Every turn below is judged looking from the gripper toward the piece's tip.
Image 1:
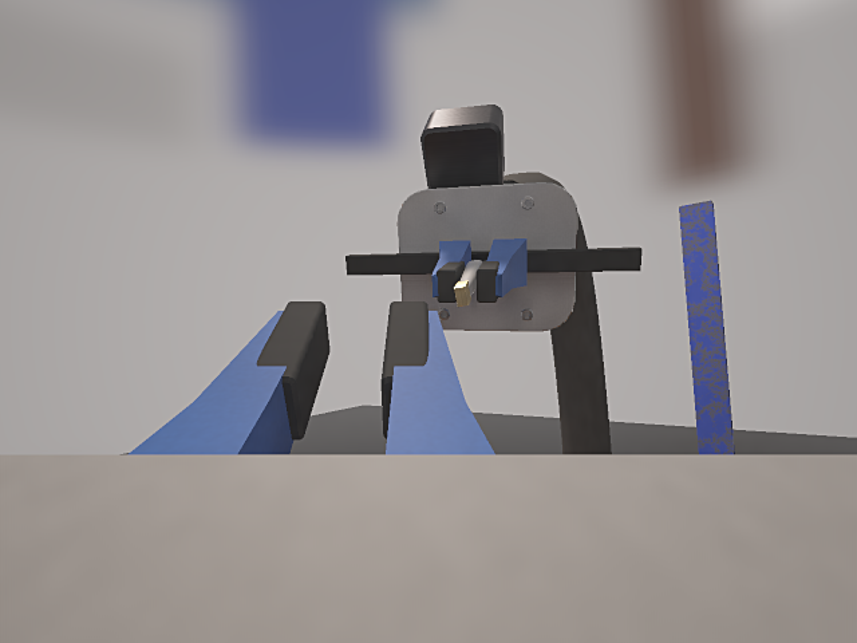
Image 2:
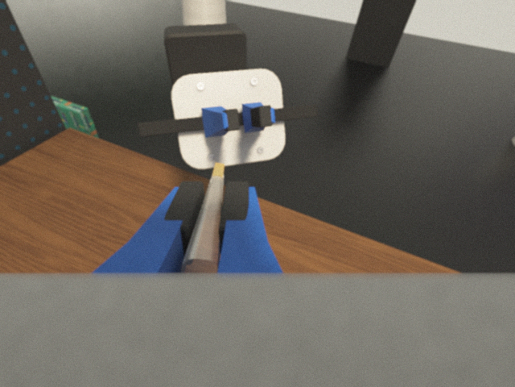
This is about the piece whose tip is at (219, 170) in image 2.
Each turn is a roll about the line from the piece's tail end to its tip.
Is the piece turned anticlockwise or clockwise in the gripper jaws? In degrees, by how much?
Clockwise, 9°
